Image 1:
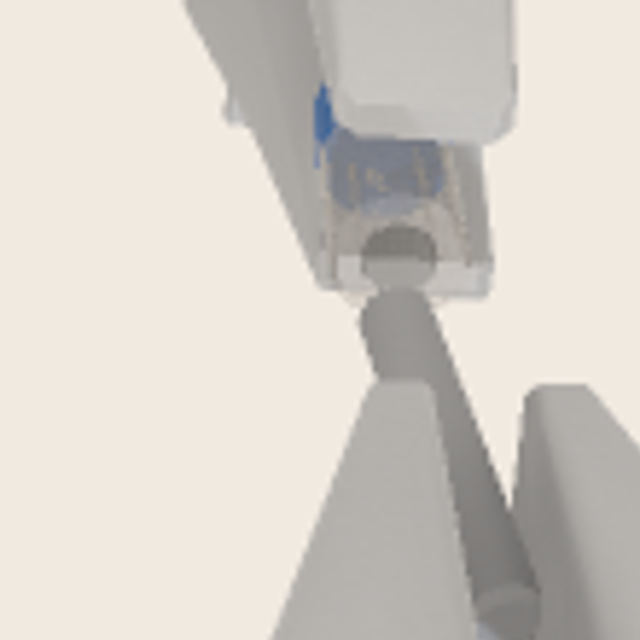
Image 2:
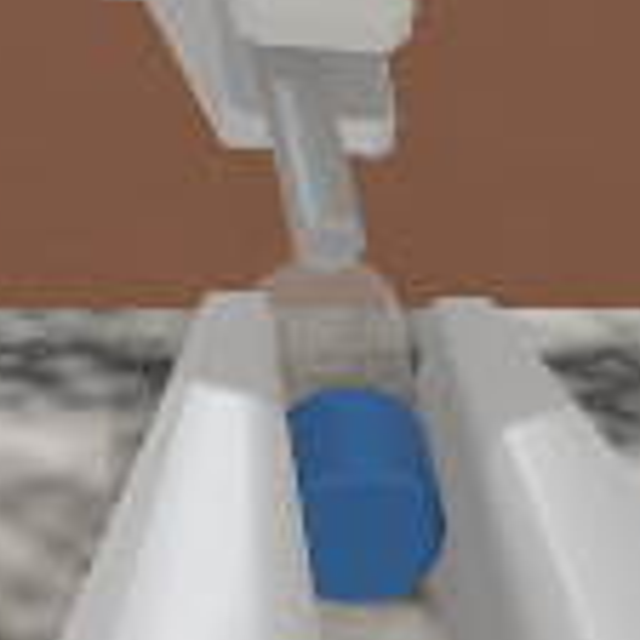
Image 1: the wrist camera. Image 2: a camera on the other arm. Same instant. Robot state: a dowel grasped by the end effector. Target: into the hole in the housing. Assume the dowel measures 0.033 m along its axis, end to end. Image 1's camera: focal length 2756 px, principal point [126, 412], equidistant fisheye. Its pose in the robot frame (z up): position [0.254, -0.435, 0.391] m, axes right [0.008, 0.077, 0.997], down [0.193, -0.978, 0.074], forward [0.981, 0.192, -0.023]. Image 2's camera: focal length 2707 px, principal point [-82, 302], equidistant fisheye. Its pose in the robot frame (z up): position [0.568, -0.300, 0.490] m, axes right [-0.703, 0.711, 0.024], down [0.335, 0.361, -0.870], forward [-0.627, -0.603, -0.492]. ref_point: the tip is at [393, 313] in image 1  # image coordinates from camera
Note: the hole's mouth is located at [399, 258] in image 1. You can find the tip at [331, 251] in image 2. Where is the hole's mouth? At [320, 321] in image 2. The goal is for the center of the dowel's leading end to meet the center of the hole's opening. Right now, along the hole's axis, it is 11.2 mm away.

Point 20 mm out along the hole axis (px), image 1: [420, 410]
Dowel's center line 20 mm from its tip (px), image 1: [460, 494]
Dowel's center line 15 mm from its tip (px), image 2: [301, 121]
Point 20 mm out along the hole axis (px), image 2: [292, 170]
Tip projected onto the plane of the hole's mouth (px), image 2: [348, 339]
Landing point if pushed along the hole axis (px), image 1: [383, 232]

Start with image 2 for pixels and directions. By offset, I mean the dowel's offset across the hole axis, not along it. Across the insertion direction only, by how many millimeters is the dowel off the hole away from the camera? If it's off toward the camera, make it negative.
+2 mm

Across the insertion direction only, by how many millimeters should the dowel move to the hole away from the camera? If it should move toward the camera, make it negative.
-2 mm

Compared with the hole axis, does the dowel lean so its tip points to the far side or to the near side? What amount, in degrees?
9 deg to the far side

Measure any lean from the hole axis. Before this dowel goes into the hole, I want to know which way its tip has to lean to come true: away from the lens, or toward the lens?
Toward the lens
